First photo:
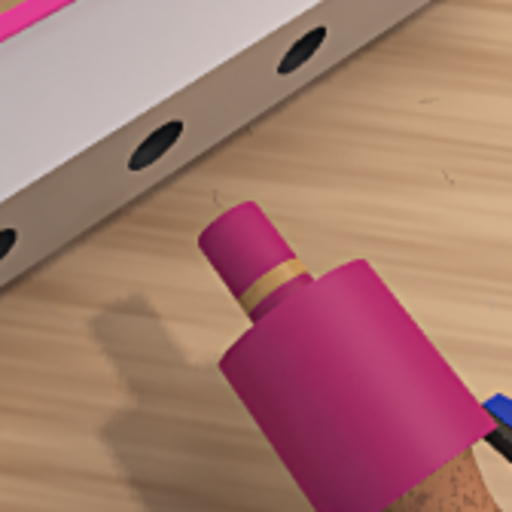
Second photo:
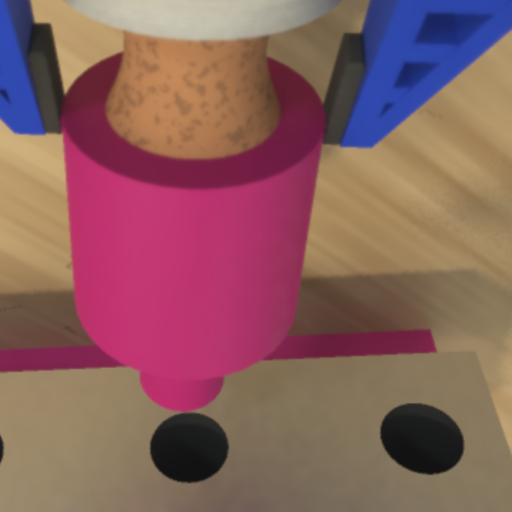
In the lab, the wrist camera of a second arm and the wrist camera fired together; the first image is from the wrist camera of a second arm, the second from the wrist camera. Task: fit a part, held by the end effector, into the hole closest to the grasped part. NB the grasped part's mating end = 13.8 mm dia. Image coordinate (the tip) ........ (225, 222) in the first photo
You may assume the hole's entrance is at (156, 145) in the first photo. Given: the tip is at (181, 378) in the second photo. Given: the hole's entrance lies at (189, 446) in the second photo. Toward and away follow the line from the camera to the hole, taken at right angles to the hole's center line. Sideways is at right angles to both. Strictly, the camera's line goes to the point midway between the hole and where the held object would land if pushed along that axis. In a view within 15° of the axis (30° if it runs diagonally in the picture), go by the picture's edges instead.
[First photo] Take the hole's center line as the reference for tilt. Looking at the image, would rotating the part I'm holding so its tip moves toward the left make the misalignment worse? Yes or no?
No

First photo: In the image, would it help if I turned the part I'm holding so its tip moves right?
No
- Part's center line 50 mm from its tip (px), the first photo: (404, 467)
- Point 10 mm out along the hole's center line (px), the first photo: (189, 182)
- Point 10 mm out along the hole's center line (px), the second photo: (185, 414)
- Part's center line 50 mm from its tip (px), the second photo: (191, 126)
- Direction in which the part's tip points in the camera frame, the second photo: [0.00, 0.79, 0.61]
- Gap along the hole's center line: 20.5 mm
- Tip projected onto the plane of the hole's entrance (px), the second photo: (189, 447)
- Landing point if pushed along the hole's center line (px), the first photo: (156, 145)
